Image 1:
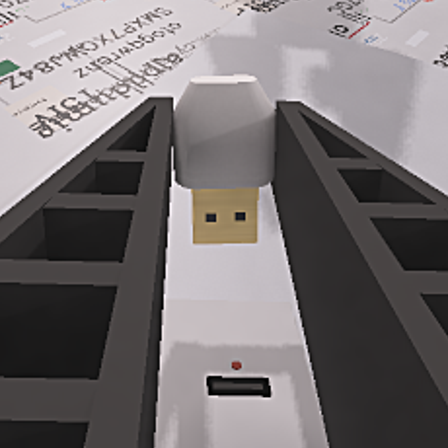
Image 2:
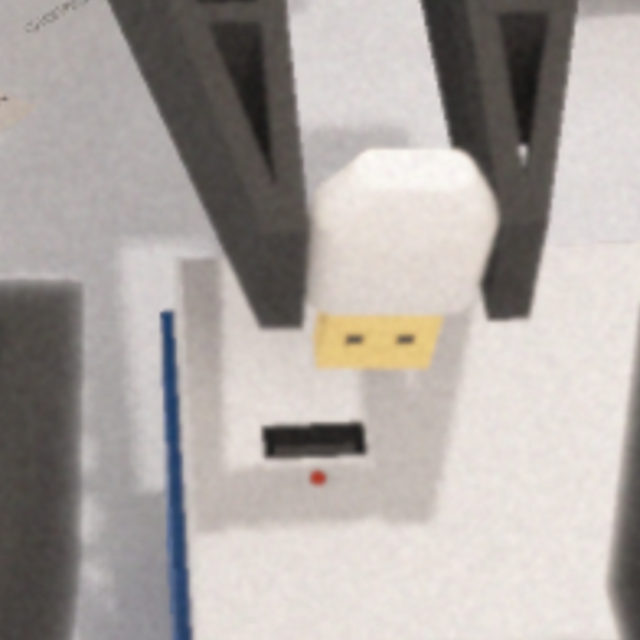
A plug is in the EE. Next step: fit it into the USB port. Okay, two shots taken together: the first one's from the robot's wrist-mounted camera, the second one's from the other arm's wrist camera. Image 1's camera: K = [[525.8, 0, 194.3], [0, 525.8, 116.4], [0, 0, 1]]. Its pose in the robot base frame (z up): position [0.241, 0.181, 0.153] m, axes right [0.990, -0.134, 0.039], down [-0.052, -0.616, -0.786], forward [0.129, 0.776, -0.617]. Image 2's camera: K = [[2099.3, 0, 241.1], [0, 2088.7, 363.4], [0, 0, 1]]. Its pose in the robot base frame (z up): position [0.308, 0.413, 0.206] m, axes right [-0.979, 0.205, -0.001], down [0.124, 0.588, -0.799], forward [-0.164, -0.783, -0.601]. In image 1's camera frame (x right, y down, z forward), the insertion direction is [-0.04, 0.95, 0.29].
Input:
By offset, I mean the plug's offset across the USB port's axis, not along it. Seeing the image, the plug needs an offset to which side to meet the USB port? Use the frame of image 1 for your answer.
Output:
The right
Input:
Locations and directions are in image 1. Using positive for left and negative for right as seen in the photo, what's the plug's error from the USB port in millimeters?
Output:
+4.6 mm
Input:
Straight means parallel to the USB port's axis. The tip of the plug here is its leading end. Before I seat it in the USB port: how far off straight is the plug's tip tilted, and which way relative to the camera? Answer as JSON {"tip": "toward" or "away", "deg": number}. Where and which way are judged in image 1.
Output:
{"tip": "away", "deg": 2}
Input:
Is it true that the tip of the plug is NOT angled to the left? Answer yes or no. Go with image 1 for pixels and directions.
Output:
yes
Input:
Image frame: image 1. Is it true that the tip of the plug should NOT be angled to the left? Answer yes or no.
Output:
no
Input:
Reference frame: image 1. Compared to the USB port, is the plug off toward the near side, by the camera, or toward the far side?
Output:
Toward the far side, 5.5 mm.
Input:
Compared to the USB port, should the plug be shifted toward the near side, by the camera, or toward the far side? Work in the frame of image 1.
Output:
Toward the near side, 5.5 mm.
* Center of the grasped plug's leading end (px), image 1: (224, 238)
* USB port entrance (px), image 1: (238, 386)
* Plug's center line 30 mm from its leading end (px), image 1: (223, 83)
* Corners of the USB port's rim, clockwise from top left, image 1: (206, 376), (268, 377), (272, 397), (207, 395)
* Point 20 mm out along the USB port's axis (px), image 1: (245, 297)
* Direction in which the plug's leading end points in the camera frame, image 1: [0.03, 0.95, 0.32]
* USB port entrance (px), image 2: (314, 440)
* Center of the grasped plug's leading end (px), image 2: (370, 352)
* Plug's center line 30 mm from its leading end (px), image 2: (414, 174)
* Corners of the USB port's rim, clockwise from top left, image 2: (260, 425), (364, 420), (368, 455), (263, 460)
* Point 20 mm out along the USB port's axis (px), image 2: (323, 350)
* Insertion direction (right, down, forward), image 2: [-0.02, 0.53, 0.85]
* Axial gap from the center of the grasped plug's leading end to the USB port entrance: 28.7 mm
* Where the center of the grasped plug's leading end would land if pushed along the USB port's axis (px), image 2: (351, 483)
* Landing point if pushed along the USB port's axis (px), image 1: (217, 362)
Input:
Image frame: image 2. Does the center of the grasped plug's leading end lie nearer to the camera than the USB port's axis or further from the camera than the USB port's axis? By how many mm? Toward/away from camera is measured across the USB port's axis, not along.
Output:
Nearer, 5.2 mm
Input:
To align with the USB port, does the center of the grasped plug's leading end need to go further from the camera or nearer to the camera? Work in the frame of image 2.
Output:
Further
